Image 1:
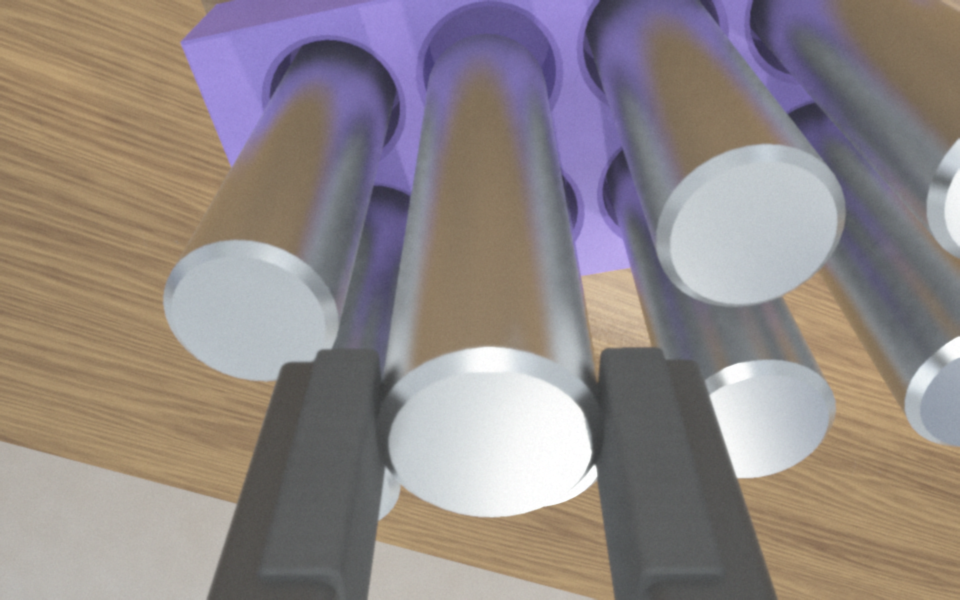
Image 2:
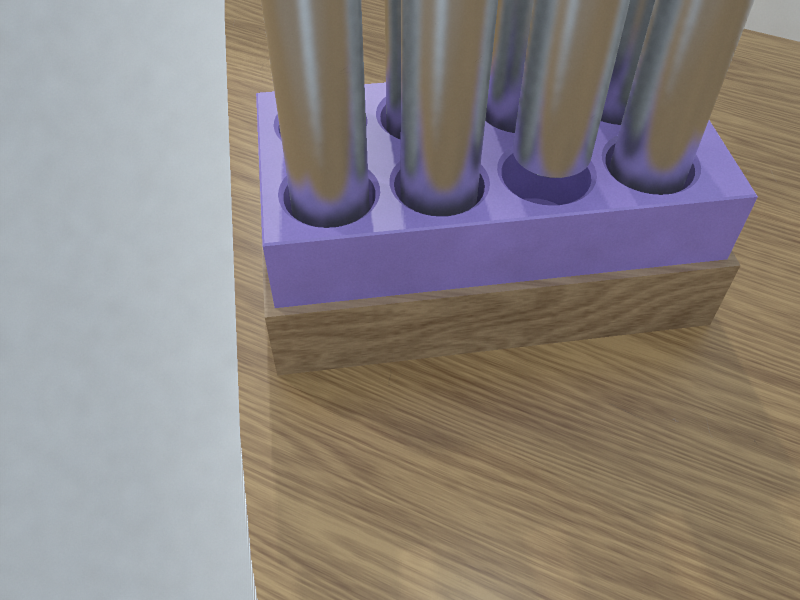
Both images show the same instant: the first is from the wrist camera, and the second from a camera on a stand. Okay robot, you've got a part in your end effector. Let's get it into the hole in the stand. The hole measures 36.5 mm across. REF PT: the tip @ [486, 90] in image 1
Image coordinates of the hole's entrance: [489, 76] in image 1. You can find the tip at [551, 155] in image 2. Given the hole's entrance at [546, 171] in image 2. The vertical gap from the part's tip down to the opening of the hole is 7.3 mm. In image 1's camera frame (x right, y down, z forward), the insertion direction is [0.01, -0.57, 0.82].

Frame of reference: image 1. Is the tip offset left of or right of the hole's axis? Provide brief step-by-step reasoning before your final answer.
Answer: Tip at [486, 90], hole at [489, 76]
Gap along the axis ≈ 7.3 mm
Pushed straight in, it lands at [486, 80]
Its miss has a component of 2.9 px left
Scale that way ≈ 3.66 px/mm
Offset = 2.9 / 3.66 = 0.8 mm
=> left
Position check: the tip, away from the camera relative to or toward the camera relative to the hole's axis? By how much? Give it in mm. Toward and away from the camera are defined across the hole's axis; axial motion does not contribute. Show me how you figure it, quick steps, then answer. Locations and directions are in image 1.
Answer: Image 1: tip at [486, 90], hole at [489, 76]
Image 2: tip at [551, 155], hole at [546, 171]
Let g be the gap along the axis, d the offset away from image 1's camera, and s the offset to the right in image 1
s ≈ -0.8 mm
In image 1 it looks 3.5 mm out along the axis: 0.33 g + 0.94 d = 3.5
In image 2 it looks 6.4 mm out along the axis: 0.76 g + 0.63 d - 0.13 s = 6.4
Solving: g = 7.3 mm, d = 1.1 mm
=> 1.1 mm away
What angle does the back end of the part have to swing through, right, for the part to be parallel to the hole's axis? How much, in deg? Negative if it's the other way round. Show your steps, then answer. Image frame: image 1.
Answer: Tip at [486, 90]
50 mm back along its center line: [487, 173]
If it were straight, that would be at [486, 173]
The difference has a component of 0.6 px right
At about 4.61 px/mm, that's 0.6 / 4.61 = 0.1 mm
Its back end leans asin(0.1 / 50) = 0° that way
=> 0
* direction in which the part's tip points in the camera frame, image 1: [0.00, -0.57, 0.82]
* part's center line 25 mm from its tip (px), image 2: [561, 103]
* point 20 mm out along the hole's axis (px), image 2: [554, 131]
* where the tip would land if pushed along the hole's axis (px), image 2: [548, 169]
